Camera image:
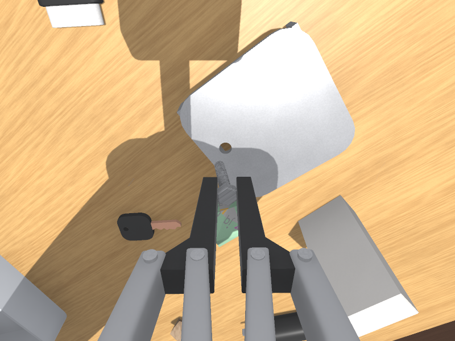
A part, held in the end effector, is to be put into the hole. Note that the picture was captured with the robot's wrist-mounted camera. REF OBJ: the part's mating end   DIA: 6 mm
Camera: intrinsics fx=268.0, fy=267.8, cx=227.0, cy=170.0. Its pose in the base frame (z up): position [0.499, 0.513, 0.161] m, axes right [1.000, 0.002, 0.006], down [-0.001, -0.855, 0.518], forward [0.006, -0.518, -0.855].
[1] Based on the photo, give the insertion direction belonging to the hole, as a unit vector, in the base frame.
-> [0.00, 0.00, -1.00]
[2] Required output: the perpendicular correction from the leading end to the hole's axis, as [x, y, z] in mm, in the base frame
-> [3.5, 7.0, 0.0]
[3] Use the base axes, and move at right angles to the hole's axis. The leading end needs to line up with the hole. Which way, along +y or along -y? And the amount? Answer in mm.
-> +y, 7.0 mm
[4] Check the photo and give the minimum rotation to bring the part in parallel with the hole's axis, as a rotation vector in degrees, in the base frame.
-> [3, -8, 0]
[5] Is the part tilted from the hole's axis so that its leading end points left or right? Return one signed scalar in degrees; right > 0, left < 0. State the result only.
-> -8
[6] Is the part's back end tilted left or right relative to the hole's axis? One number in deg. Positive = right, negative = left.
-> 8
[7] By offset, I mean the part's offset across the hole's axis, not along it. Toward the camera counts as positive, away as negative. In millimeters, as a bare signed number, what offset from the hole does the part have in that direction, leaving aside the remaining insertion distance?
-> -7.0
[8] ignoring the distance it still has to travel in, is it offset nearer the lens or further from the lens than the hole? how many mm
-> further from the lens, 7.0 mm
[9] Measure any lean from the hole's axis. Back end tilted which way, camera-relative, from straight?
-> Toward the camera.
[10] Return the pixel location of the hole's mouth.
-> (225, 148)
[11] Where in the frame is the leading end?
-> (219, 165)
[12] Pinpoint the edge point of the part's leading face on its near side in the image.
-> (219, 160)
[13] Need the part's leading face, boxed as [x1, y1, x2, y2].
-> [214, 160, 224, 169]
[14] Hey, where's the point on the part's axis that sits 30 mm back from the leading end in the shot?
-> (226, 193)
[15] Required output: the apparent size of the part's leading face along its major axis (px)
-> 10 px
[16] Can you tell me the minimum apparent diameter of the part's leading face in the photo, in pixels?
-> 9 px
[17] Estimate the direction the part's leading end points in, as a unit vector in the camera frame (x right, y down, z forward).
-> [-0.14, -0.47, 0.87]
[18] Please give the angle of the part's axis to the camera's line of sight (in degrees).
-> 28°
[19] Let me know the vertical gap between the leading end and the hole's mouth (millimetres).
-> 7.8 mm
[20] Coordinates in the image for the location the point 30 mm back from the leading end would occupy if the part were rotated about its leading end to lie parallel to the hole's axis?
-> (218, 196)
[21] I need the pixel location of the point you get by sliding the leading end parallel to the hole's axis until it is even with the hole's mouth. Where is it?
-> (219, 158)
